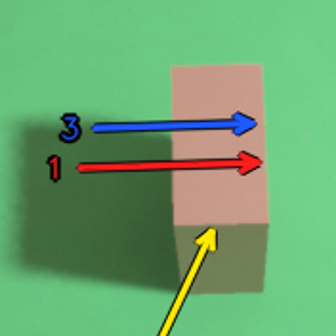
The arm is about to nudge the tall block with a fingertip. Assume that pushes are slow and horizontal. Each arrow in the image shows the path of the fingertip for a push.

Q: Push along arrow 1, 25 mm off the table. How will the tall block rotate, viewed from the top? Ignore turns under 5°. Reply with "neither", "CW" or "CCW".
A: CW
